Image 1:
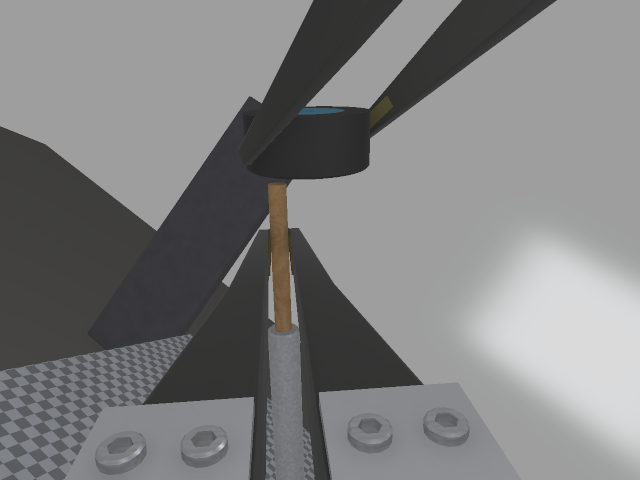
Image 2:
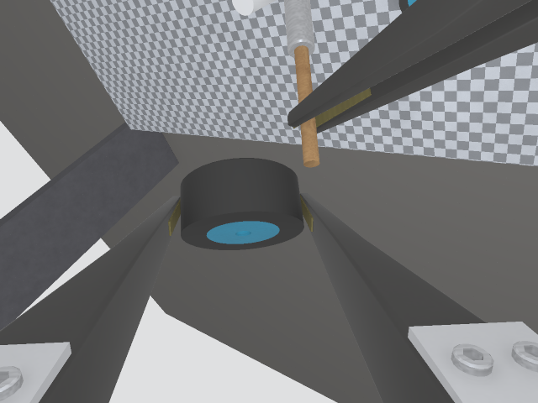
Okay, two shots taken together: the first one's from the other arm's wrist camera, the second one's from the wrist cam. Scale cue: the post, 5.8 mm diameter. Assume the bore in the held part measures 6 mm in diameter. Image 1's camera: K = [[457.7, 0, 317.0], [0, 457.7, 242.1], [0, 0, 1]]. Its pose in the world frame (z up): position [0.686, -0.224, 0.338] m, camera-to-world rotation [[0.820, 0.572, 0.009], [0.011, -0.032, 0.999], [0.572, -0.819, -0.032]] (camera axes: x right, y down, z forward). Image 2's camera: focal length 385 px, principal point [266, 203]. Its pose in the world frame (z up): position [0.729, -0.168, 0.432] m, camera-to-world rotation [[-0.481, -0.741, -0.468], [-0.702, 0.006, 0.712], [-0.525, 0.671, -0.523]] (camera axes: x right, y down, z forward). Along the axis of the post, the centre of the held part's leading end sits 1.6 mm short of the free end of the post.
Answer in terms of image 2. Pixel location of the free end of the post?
[311, 164]

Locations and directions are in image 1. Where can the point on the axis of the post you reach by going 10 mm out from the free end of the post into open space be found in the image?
[275, 151]

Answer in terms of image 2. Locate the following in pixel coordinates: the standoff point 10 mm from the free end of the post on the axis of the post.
[314, 189]

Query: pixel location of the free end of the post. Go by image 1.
[277, 183]

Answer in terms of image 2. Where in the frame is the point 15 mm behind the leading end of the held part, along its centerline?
[242, 221]

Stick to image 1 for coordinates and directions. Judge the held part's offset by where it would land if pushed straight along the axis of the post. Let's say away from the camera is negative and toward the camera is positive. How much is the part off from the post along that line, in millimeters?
-28.0 mm

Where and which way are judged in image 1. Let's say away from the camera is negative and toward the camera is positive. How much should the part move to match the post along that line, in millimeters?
+28.0 mm

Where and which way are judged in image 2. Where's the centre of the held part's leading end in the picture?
[239, 185]

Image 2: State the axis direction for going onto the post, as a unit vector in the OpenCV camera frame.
[-0.04, -0.94, 0.33]

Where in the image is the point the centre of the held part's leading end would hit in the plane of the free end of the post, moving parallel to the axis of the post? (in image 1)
[308, 170]

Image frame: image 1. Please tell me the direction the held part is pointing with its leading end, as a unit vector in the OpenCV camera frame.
[0.02, 0.94, 0.35]

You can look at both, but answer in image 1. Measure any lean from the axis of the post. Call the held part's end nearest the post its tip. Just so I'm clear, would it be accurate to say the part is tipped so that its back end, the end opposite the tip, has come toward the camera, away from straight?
Yes

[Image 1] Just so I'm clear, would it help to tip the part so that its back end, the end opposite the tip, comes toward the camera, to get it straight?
No

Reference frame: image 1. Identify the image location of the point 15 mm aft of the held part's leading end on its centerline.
[306, 125]

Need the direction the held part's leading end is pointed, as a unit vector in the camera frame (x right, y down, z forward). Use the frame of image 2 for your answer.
[-0.09, -0.92, 0.37]

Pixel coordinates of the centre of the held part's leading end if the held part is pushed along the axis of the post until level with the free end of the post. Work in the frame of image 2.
[239, 181]

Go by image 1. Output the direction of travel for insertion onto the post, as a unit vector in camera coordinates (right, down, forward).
[0.02, 0.96, 0.29]

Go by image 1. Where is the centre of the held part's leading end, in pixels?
[308, 166]

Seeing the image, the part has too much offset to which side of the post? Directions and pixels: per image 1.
The right

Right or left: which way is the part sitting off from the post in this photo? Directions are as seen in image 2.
left

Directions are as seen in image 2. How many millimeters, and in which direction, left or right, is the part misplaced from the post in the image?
27.3 mm, left
